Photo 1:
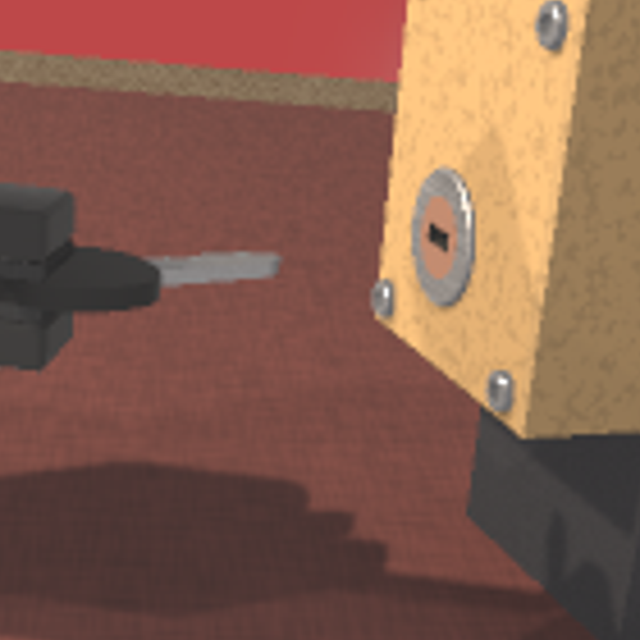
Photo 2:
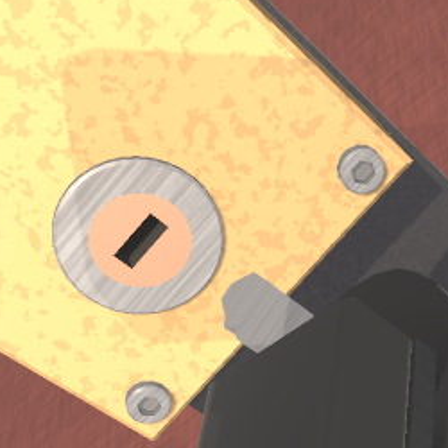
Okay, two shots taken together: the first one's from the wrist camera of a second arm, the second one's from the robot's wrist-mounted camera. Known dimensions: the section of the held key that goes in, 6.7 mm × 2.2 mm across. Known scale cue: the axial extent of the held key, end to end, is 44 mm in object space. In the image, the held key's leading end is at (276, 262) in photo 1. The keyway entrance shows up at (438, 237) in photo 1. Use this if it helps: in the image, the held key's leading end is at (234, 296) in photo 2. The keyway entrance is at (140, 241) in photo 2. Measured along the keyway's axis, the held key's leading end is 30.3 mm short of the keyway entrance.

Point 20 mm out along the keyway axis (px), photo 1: (319, 239)
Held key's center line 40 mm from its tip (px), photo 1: (24, 282)
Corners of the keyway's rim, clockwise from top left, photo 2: (150, 212), (168, 226), (131, 268), (113, 255)
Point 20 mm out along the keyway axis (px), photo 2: (161, 312)
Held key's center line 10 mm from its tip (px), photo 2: (266, 323)
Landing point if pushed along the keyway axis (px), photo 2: (191, 191)
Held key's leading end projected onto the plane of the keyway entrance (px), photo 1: (463, 258)

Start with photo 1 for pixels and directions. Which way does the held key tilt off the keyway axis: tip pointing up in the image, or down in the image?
Up

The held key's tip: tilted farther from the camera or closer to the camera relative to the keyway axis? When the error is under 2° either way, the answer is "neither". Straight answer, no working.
Farther

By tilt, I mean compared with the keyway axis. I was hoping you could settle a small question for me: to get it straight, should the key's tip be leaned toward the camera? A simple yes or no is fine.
Yes

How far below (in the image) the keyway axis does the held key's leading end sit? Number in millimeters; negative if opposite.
3.2

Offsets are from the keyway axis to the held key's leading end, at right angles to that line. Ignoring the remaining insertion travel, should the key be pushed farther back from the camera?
Yes.
